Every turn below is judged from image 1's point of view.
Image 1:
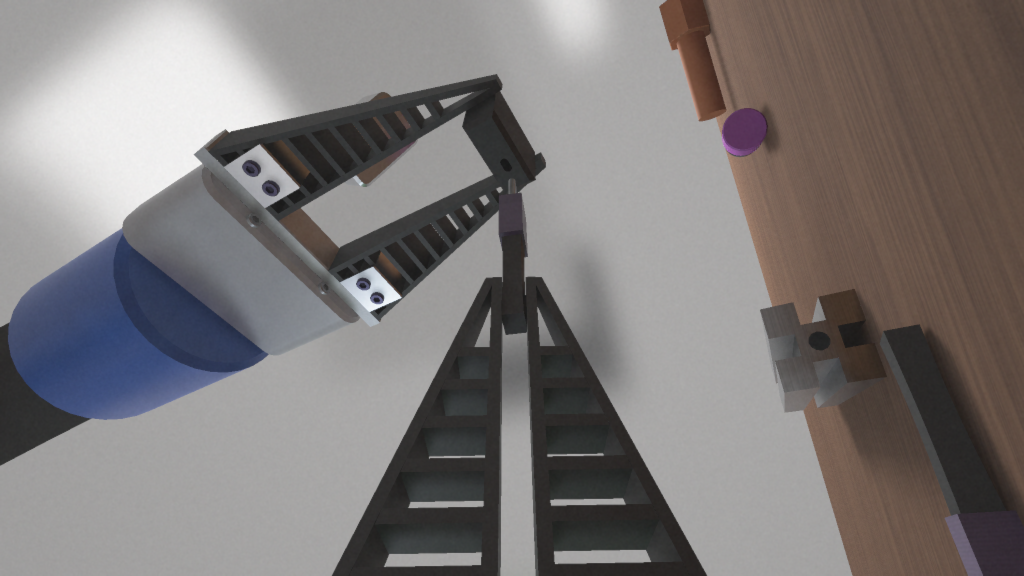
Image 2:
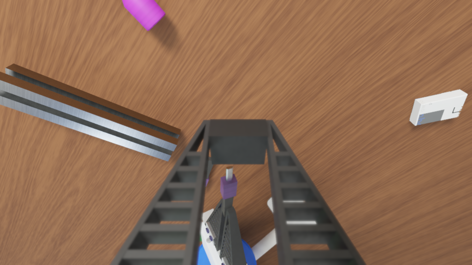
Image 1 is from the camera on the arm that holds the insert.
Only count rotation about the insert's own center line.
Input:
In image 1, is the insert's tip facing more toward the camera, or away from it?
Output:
away
